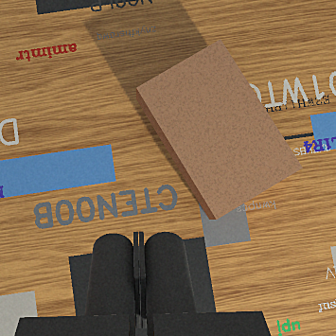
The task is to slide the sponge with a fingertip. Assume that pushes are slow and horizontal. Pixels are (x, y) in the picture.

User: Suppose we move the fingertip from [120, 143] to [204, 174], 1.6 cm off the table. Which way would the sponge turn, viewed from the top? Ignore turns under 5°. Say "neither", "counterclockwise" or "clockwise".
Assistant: counterclockwise
